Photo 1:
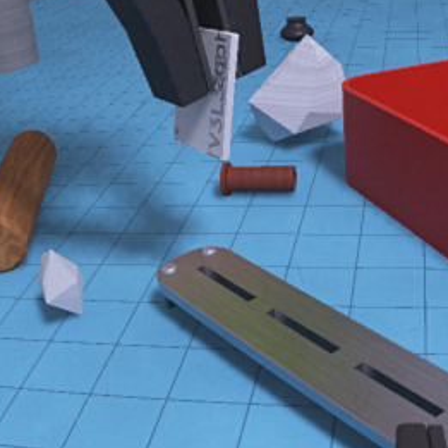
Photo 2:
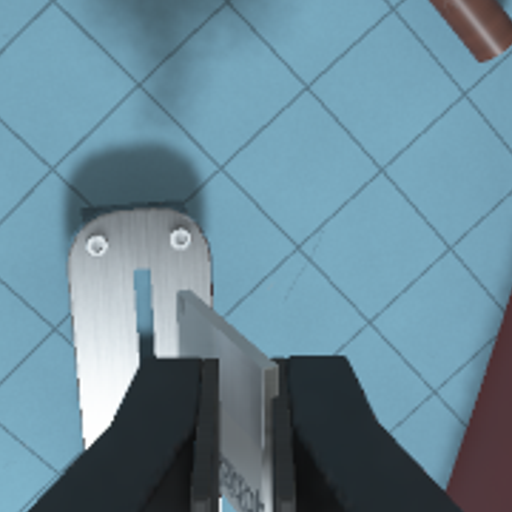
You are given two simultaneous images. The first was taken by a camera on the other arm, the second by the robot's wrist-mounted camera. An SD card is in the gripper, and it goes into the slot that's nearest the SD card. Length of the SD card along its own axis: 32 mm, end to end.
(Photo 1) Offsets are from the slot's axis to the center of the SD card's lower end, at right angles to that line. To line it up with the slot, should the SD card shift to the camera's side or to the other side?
the camera's side
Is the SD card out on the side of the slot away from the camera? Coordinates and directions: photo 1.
Yes
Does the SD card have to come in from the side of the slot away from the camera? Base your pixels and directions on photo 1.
Yes
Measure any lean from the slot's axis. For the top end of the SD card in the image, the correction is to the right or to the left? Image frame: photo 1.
left
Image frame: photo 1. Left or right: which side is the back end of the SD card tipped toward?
Right
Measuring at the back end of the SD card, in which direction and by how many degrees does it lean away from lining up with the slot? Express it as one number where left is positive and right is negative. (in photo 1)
-10°
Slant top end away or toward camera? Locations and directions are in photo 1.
toward
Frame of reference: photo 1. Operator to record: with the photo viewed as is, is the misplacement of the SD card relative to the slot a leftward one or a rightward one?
Leftward
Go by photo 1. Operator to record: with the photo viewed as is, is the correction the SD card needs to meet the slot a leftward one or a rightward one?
Rightward
